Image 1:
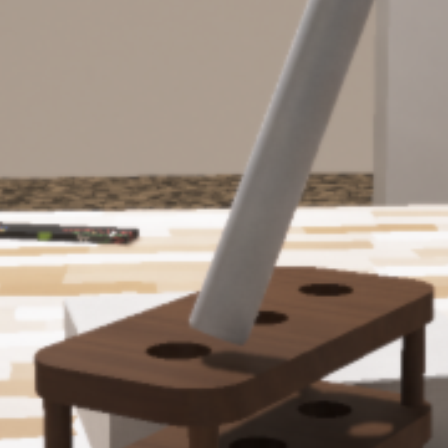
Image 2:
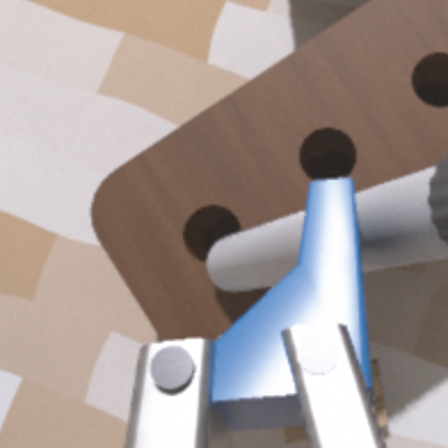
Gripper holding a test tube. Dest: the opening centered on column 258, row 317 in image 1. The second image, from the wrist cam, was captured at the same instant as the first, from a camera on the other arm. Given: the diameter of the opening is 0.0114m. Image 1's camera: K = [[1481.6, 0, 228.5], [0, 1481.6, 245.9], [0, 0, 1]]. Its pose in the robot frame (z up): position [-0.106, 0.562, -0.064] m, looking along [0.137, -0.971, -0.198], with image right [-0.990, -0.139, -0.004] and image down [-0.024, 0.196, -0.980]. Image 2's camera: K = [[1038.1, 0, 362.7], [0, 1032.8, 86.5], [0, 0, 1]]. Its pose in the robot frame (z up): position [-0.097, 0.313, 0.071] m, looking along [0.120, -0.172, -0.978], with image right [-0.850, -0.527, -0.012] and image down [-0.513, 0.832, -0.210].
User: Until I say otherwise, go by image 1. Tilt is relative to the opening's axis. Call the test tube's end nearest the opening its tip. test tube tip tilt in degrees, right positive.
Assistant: -21

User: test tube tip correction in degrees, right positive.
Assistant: 21

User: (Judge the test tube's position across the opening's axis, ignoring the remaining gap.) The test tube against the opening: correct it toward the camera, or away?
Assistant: away

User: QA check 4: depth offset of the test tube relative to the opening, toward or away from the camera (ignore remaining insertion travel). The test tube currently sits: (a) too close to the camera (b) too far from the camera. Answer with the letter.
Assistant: a

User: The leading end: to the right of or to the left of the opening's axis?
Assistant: Left

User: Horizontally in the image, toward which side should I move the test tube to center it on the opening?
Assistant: The right.

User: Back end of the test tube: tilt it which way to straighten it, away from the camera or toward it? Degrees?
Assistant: Toward the camera, 12°

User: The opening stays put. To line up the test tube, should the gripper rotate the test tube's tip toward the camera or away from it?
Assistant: Rotate the tip 12° away from the camera.
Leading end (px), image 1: [216, 335]
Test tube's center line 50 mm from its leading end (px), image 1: [319, 60]
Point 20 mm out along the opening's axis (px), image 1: [258, 213]
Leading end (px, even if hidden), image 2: [232, 264]
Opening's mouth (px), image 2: [327, 155]
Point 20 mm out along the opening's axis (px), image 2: [322, 139]
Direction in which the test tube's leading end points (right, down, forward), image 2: [-0.39, 0.22, 0.89]
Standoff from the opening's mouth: 3.6 mm
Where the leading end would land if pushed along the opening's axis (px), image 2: [235, 264]
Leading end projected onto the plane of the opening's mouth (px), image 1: [216, 356]
